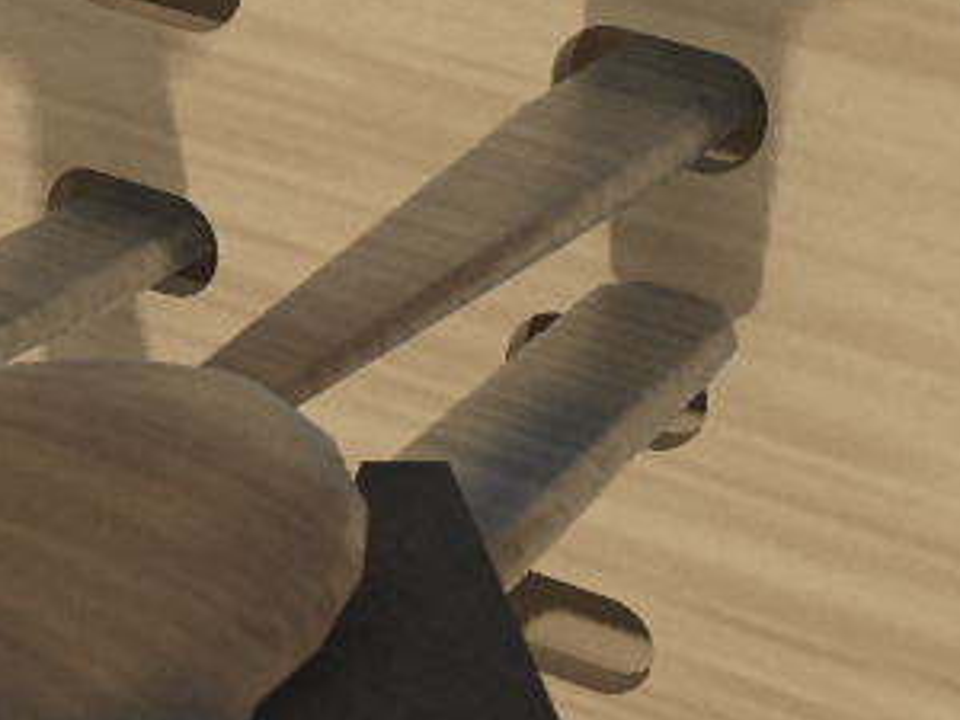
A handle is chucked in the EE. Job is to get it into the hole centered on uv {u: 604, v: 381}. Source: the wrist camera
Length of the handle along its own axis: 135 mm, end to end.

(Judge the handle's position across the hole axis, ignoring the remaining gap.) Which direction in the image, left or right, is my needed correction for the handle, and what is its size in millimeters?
Left, 6 mm
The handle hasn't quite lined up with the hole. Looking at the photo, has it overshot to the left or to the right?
It has overshot to the right.
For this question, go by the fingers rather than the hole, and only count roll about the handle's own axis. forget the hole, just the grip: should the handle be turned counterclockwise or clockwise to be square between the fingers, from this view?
counterclockwise
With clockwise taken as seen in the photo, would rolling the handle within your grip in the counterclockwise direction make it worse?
No
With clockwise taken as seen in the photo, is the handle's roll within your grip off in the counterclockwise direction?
No
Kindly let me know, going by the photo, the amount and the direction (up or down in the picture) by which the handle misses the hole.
Up, 7 mm
